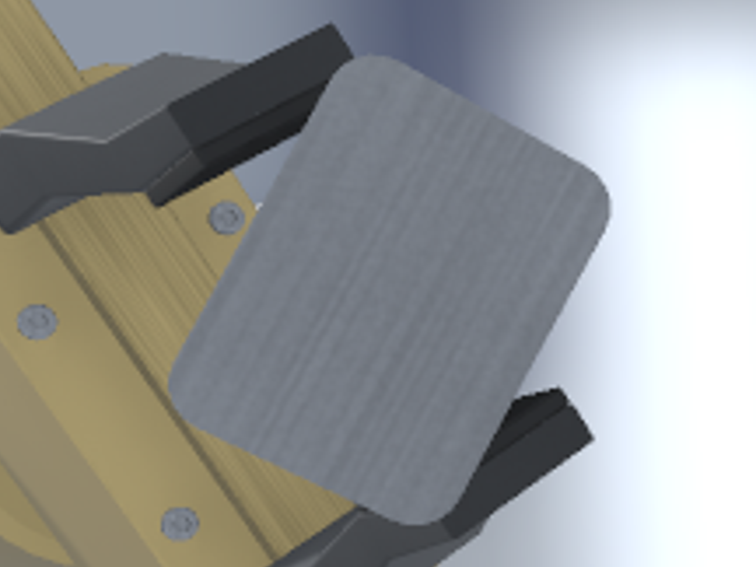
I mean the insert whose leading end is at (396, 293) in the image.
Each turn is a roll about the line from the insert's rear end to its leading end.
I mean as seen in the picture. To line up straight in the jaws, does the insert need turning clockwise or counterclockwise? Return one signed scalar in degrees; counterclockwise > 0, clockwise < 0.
-30
